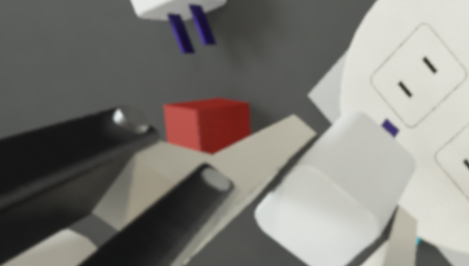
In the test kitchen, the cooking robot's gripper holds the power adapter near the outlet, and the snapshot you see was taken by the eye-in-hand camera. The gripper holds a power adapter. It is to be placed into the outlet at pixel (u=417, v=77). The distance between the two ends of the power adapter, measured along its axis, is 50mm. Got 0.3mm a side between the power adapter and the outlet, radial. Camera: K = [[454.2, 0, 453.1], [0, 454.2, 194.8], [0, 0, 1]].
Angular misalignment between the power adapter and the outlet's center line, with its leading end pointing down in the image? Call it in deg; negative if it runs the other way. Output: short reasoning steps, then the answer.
Leading end at (381, 135)
30 mm back along its center line: (346, 183)
If it were straight, that would be at (338, 153)
The difference has a component of 31.5 px down in the image
At about 3.48 px/mm, that's 31.5 / 3.48 = 9.1 mm
Its rear end leans asin(9.1 / 30) = 18° that way, so its leading end points up in the image
Answer: -18
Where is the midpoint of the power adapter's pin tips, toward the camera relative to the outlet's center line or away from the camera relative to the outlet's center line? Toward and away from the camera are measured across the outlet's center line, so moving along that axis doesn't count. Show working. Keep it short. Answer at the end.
Leading end at (381, 135), outlet at (417, 77)
Gap along the axis ≈ 13.4 mm
Pushed straight in, it lands at (396, 129)
Its miss has a component of 34.6 px away from the camera
Scale that way ≈ 2.55 px/mm
Offset = 34.6 / 2.55 = 13.6 mm
Answer: away
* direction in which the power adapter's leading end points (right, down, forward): [0.22, -0.57, 0.79]
